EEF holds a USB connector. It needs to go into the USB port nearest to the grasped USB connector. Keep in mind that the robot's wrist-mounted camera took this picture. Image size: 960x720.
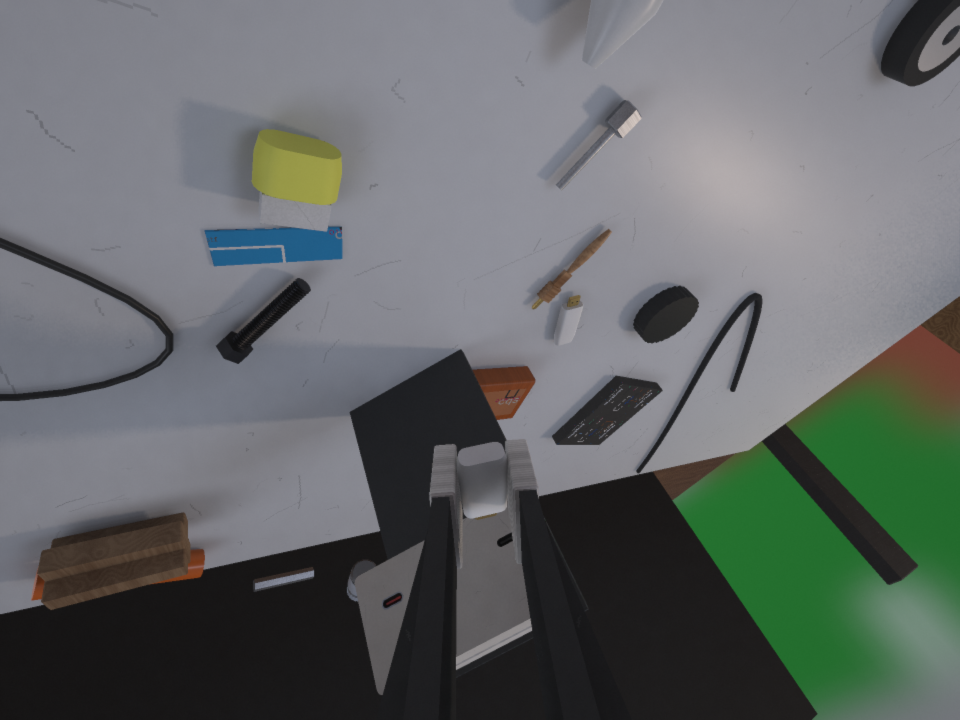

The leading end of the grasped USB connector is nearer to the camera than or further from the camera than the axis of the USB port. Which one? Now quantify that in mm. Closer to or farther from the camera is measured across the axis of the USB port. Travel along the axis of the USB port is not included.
2 mm further

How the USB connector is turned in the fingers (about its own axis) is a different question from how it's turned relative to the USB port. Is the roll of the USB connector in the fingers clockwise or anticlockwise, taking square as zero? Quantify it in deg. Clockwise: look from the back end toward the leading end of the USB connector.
8.8° anticlockwise

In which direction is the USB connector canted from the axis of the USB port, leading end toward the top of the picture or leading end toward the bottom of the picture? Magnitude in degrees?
18.6° down

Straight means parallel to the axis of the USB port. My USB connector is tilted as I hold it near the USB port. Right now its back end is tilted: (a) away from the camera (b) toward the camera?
b

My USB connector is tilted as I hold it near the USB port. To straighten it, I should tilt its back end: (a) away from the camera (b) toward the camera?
a

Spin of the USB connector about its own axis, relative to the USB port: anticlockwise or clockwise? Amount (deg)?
8.6° clockwise

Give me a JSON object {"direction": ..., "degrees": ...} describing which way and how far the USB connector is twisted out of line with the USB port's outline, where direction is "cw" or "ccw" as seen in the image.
{"direction": "cw", "degrees": 8.6}

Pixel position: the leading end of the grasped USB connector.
x=485, y=514

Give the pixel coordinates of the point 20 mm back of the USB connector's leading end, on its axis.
x=483, y=489

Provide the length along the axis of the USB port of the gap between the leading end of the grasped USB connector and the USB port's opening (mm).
27

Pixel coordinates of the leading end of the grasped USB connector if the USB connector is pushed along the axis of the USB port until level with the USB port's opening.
x=506, y=527

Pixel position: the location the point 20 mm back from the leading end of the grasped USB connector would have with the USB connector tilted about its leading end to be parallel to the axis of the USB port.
x=466, y=502

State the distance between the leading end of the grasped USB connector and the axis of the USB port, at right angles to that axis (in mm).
4
